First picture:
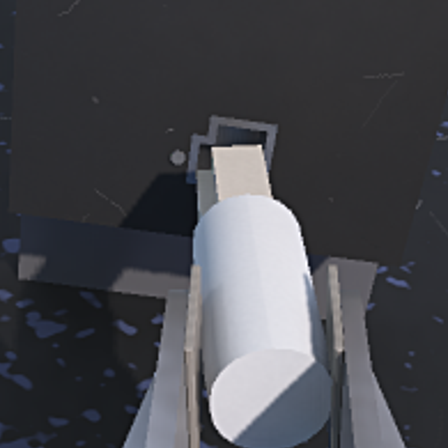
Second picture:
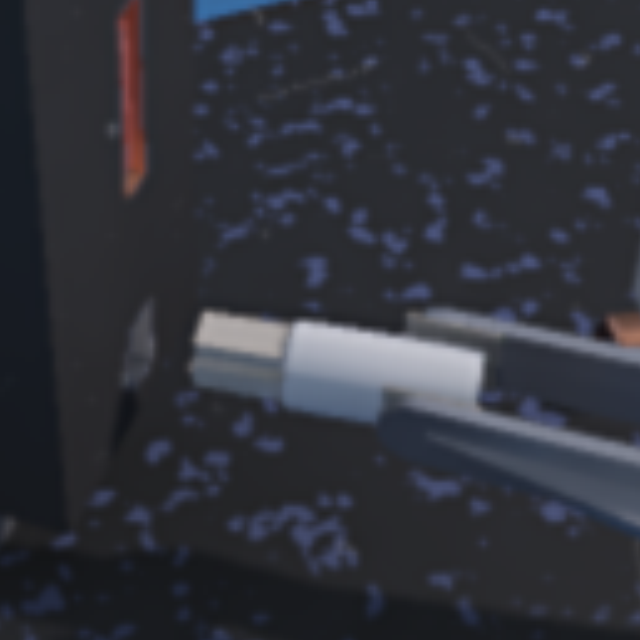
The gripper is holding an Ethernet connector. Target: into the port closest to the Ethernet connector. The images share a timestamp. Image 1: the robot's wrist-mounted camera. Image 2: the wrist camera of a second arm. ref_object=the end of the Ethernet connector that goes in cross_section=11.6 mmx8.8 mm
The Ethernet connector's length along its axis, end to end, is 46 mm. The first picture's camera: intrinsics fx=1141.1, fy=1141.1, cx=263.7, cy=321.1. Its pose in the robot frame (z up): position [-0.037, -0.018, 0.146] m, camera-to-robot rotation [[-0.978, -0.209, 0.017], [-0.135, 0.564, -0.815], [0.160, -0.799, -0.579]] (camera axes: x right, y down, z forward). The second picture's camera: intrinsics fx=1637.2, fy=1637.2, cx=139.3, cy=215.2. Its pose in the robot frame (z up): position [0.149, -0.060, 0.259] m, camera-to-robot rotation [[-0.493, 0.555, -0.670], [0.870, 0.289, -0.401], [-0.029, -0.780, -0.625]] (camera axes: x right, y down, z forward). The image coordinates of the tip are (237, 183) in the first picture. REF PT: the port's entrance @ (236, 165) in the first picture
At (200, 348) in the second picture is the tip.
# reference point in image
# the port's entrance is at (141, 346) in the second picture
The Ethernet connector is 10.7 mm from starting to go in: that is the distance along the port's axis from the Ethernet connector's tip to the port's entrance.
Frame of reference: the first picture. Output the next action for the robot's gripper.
Tilt the Ethernet connector's rear end 6° left, pivoting on its tip. Twist it 9° clockwise, as seen from its rear end. Shift the Ethernet connector 0.30 cm away from the camera. Then push it straight in.
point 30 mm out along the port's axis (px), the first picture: (231, 281)
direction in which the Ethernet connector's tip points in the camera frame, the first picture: [-0.10, -0.59, 0.80]
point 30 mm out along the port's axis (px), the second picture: (311, 389)
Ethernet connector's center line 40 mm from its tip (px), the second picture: (441, 390)
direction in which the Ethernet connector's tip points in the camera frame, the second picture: [-0.96, -0.15, 0.24]
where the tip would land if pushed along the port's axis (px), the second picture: (140, 334)
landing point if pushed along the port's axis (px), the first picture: (238, 147)
